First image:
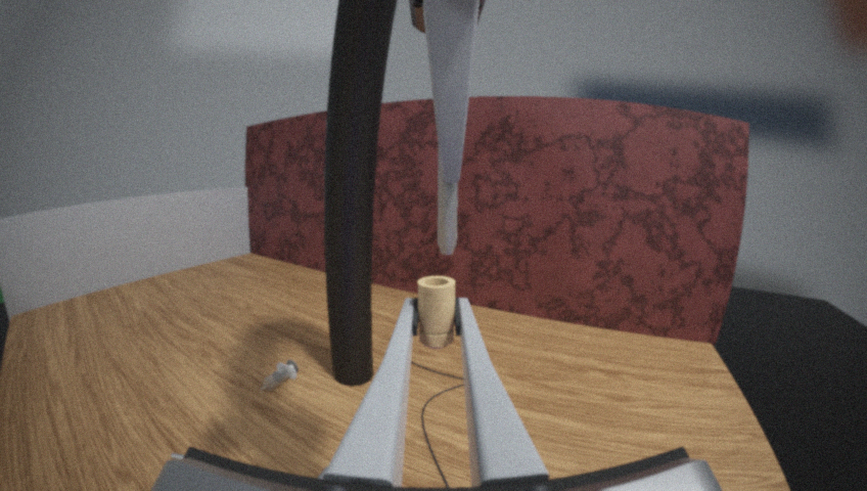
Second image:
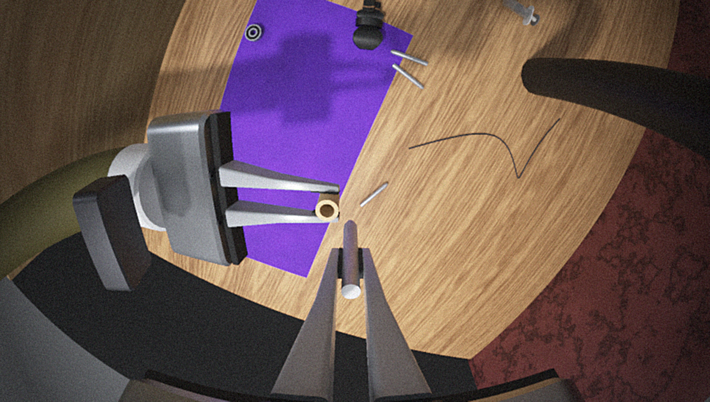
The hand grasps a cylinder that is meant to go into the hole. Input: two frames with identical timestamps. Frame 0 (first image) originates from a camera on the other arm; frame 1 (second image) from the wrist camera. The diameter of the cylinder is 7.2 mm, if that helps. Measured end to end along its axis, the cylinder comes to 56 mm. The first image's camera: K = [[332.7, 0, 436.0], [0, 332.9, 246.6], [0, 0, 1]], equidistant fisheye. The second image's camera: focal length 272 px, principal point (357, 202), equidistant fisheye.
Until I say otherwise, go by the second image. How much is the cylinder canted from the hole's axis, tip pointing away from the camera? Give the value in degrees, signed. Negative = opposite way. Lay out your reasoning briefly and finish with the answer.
Tip at (350, 223)
50 mm back along its center line: (350, 282)
If it were straight, that would be at (350, 281)
The difference has a component of 0.6 px away from the camera
At about 1.97 px/mm, that's 0.6 / 1.97 = 0.3 mm
Its tail end leans asin(0.3 / 50) = 0° that way
Answer: 0

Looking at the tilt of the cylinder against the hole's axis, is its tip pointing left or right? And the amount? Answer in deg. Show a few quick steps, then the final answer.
Tip at (350, 223)
50 mm back along its center line: (350, 282)
If it were straight, that would be at (350, 281)
The difference has a component of 0.5 px right
At about 2.58 px/mm, that's 0.5 / 2.58 = 0.2 mm
Its tail end leans asin(0.2 / 50) = 0° that way
Answer: 0°

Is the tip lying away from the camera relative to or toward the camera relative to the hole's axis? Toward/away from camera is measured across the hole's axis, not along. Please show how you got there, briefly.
The second image: tip at (350, 223), hole at (326, 210)
The first image: tip at (447, 253), hole at (436, 281)
Let g be the gap along the axis, d the offset away from the second image's camera, and s the offset to the right in the second image
s ≈ 13.6 mm
In the second image it looks 4.2 mm out along the axis: 0.42 g + 0.9 d - 0.09 s = 4.2
In the first image it looks 10.8 mm out along the axis: 0.95 g - 0.03 d + 0.31 s = 10.8
Solving: g = 7.0 mm, d = 2.8 mm
Answer: away

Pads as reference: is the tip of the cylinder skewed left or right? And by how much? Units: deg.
0°
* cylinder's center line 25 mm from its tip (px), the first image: (447, 187)
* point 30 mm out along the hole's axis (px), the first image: (436, 195)
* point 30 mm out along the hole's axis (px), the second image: (321, 237)
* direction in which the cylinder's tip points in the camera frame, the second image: [-0.03, -0.39, 0.92]
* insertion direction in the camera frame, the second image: [-0.02, -0.39, 0.92]
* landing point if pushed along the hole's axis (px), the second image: (350, 217)
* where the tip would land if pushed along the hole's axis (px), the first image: (446, 270)

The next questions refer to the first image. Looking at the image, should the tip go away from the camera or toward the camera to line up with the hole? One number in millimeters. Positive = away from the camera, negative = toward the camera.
-13.3

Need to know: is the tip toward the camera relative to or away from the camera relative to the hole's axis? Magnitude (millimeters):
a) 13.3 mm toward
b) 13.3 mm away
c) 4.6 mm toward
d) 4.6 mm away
b
